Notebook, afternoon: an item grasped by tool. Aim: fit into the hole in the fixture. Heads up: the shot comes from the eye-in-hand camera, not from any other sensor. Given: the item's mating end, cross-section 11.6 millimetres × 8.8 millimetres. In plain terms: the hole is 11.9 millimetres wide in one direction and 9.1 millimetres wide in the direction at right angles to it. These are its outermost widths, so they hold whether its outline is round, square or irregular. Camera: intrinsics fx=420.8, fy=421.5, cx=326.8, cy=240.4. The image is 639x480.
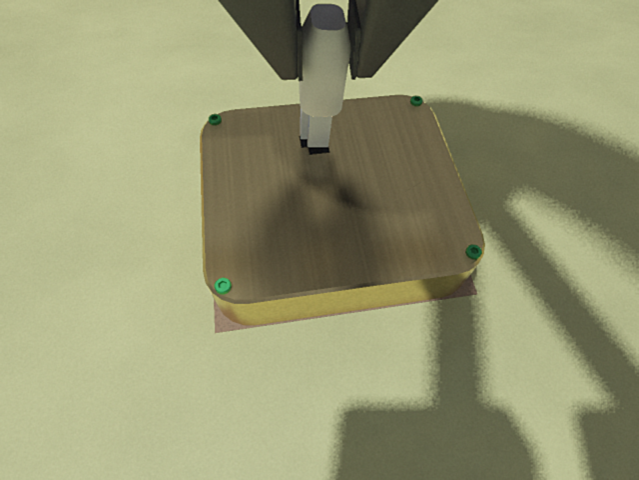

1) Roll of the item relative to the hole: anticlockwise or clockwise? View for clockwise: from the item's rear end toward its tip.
Clockwise

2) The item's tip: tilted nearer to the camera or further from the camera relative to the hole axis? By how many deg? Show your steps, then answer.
If it were straight, the item would be seen about 44° from end-on
It's seen about 43° from end-on
Its rear end leans 44 - 43 = 1° nearer to the camera, so its tip points further from the camera
=> Further, 1 degree

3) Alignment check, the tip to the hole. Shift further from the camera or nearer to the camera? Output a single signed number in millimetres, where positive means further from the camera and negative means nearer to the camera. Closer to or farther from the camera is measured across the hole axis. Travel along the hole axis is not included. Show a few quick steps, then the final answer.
Tip at [316, 133], hole at [316, 140]
Gap along the axis ≈ 1.4 mm
Pushed straight in, it lands at [316, 136]
Its miss has a component of 3.4 px further from the camera
Scale that way ≈ 2.26 px/mm
Offset = 3.4 / 2.26 = 1.5 mm
=> -1.5
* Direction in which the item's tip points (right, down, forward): [-0.09, 0.48, 0.88]
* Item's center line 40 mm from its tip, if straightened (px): [318, 18]
